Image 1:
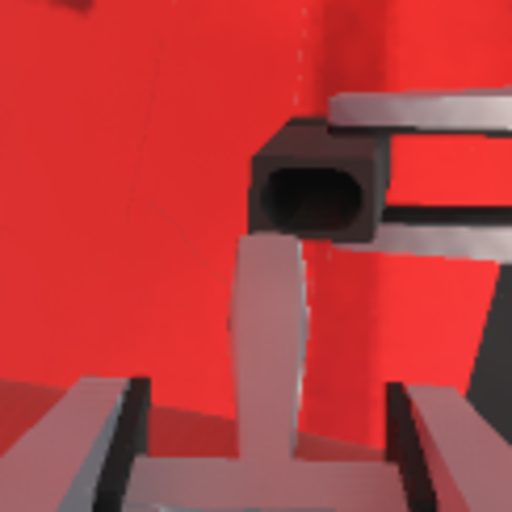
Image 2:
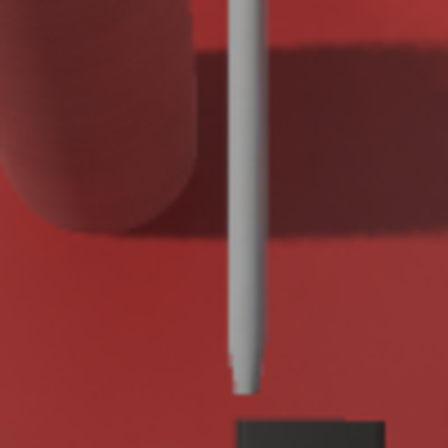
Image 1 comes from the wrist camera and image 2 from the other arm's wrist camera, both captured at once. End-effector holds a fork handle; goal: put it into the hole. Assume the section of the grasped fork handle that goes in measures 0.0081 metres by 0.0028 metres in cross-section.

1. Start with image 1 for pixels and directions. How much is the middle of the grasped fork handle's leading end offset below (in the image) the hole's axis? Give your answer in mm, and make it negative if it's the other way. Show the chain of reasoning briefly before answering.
Leading end at (269, 240), hole at (311, 199)
Gap along the axis ≈ 2.3 mm
Pushed straight in, it lands at (271, 237)
Its miss has a component of 39.0 px toward the bottom of the picture
Scale that way ≈ 7.9 px/mm
Offset = 39.0 / 7.9 = 4.9 mm
=> 4.9
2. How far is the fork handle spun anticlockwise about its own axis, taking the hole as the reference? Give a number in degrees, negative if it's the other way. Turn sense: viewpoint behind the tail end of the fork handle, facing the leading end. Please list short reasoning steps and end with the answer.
Across its leading end, its midline runs from (250, 239) to (288, 240)
Matched to the hole, that would run from (250, 240) to (288, 240)
So it's rolled about 1° clockwise
=> -1
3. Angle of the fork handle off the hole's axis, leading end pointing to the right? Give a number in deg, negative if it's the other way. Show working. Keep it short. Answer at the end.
Leading end at (269, 240)
50 mm back along its center line: (267, 337)
If it were straight, that would be at (208, 332)
The difference has a component of 58.5 px to the right
At about 10.42 px/mm, that's 58.5 / 10.42 = 5.6 mm
Its tail end leans asin(5.6 / 50) = 6° that way, so its leading end points to the left
=> -6
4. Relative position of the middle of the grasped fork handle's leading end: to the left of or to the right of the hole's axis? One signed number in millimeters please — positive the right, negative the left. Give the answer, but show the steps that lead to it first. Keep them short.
Leading end at (269, 240), hole at (311, 199)
Gap along the axis ≈ 2.3 mm
Pushed straight in, it lands at (271, 237)
Its miss has a component of 40.1 px to the left
Scale that way ≈ 7.85 px/mm
Offset = 40.1 / 7.85 = 5.1 mm
=> -5.1
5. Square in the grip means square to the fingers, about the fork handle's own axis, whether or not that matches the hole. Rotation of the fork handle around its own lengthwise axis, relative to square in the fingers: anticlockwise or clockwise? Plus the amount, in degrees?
0°
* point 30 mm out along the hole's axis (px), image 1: (286, 241)
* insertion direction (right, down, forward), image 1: [0.15, 0.02, 0.99]
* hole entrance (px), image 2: (310, 420)
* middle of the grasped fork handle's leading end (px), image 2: (247, 391)
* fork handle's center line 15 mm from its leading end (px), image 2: (247, 202)
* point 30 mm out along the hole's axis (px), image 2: (312, 32)
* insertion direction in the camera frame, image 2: [-0.01, 1.00, -0.10]
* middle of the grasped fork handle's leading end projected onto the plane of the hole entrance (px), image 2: (247, 420)
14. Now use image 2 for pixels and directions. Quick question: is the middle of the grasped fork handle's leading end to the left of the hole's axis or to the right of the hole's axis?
left
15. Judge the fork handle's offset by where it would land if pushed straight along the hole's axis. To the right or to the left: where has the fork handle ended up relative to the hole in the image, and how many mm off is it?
To the left, 4.9 mm
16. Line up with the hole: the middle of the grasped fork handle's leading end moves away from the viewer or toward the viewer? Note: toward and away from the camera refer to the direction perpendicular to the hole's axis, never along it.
toward
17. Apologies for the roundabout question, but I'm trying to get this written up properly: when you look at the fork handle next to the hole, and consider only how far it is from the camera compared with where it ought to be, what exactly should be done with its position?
Move it closer to the camera
